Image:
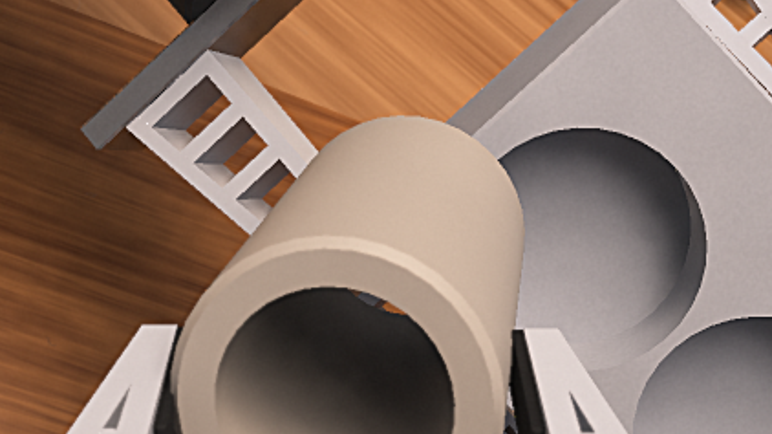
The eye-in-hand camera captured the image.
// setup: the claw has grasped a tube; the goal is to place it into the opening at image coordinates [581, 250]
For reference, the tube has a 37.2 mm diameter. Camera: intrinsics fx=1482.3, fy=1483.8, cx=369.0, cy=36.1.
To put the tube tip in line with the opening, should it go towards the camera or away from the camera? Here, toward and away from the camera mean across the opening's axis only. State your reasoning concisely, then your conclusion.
Tip at [405, 232], opening at [581, 250]
Gap along the axis ≈ 12.9 mm
Pushed straight in, it lands at [405, 211]
Its miss has a component of 79.9 px towards the camera
Scale that way ≈ 5.88 px/mm
Offset = 79.9 / 5.88 = 13.6 mm
Answer: Away
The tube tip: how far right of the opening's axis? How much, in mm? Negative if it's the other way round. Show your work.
Tip at [405, 232], opening at [581, 250]
Gap along the axis ≈ 12.9 mm
Pushed straight in, it lands at [405, 211]
Its miss has a component of 161.3 px left
Scale that way ≈ 6.05 px/mm
Offset = 161.3 / 6.05 = 26.7 mm
Answer: -26.7
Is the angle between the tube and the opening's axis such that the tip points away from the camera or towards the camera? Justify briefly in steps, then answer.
Tip at [405, 232]
50 mm back along its center line: [361, 337]
If it were straight, that would be at [409, 340]
The difference has a component of 13.3 px towards the camera
At about 7.84 px/mm, that's 13.3 / 7.84 = 1.7 mm
Its tail end leans asin(1.7 / 50) = 2° that way, so its tip points away from the camera
Answer: Away
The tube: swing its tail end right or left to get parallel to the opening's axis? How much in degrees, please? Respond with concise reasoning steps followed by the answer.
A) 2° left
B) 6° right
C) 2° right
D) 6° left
Tip at [405, 232]
50 mm back along its center line: [361, 337]
If it were straight, that would be at [409, 340]
The difference has a component of 45.3 px left
At about 8.08 px/mm, that's 45.3 / 8.08 = 5.6 mm
Its tail end leans asin(5.6 / 50) = 6° that way, so its tip points right
Answer: B
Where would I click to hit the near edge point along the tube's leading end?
[377, 118]
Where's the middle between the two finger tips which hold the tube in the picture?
[350, 355]
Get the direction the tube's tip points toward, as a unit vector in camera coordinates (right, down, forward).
[0.13, -0.13, 0.98]
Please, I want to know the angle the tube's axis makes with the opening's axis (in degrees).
7
